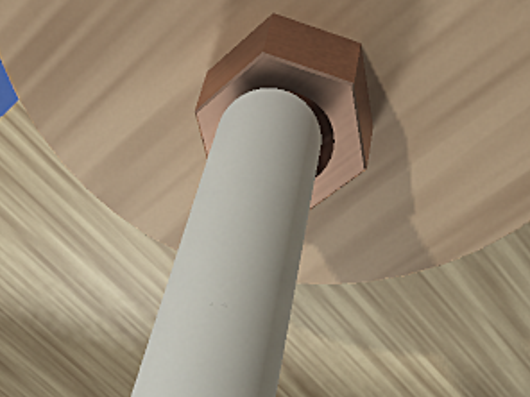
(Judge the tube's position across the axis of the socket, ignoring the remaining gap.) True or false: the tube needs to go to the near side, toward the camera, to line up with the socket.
False
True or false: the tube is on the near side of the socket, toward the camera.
True
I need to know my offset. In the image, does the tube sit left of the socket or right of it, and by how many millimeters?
Left of it, 2.1 mm
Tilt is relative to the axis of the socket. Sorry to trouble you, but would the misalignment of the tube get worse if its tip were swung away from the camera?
Yes
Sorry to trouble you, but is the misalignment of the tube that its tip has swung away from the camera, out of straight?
Yes
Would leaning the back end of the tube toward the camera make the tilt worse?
Yes
